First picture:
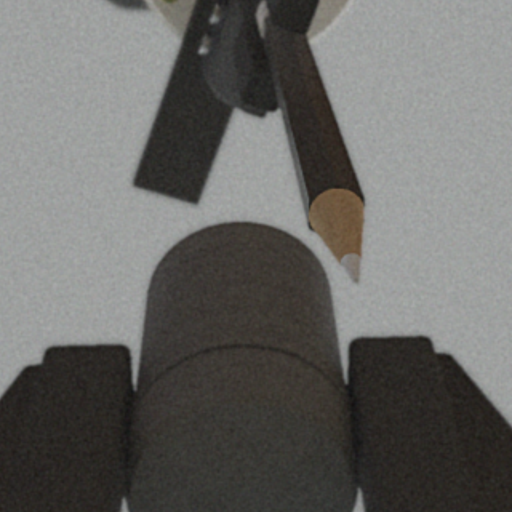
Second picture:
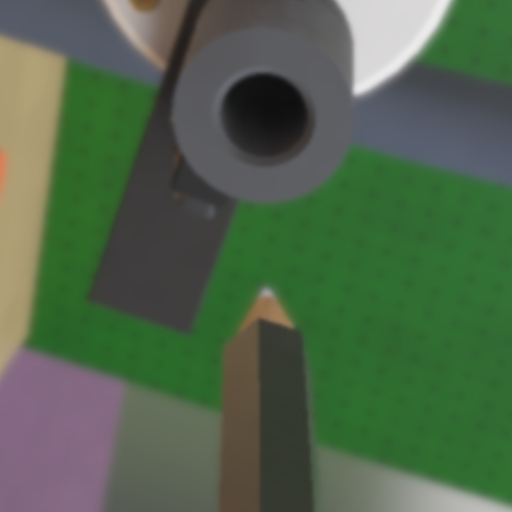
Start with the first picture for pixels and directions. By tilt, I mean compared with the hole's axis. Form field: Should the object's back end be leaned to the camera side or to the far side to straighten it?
The back end should be leaned 2° to the camera side.
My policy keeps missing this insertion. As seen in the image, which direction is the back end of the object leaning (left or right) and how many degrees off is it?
Left, 3 degrees
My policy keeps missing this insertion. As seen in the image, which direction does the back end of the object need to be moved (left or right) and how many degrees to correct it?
Right, 3 degrees
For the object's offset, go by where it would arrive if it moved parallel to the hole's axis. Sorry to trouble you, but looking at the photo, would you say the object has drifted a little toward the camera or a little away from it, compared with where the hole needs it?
away
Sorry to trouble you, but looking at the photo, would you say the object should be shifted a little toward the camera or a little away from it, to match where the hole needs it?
toward
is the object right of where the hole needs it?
yes
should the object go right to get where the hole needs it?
no
